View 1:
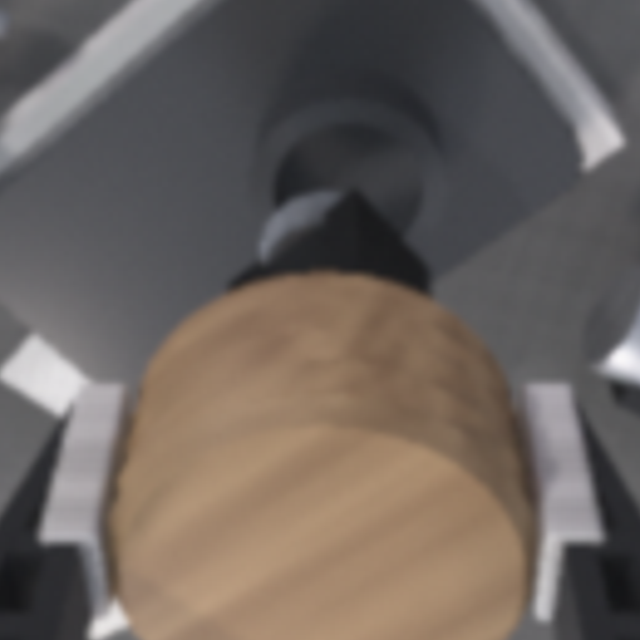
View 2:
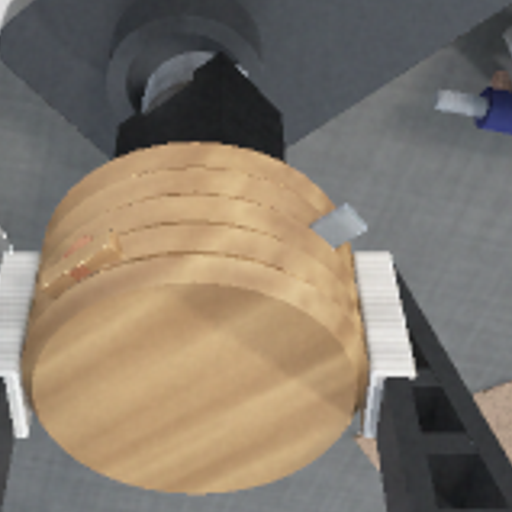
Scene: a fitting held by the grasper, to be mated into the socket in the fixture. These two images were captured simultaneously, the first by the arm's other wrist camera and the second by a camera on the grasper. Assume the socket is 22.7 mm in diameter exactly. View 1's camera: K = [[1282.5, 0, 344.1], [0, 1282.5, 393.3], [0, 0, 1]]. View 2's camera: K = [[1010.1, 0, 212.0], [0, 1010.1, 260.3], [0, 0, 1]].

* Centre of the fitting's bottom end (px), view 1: [329, 250]
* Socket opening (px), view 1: [348, 193]
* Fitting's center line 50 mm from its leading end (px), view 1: [324, 466]
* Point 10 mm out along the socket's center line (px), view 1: [348, 224]
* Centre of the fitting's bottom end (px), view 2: [199, 98]
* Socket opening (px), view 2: [185, 86]
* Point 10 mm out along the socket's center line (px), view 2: [184, 116]
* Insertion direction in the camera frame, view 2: [0.00, -0.67, 0.74]
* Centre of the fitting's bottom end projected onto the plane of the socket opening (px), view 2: [200, 67]
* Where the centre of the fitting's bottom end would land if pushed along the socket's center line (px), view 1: [329, 217]
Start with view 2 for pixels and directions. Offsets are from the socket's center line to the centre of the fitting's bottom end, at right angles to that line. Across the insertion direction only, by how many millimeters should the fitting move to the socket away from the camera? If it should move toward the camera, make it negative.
+4.2 mm
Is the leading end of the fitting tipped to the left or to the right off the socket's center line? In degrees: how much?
0 degrees
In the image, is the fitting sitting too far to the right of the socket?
Yes
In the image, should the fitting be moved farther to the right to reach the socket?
No
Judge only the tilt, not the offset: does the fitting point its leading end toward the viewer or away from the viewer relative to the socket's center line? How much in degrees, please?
0 degrees
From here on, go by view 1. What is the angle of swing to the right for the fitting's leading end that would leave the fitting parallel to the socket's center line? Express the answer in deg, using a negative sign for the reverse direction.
0
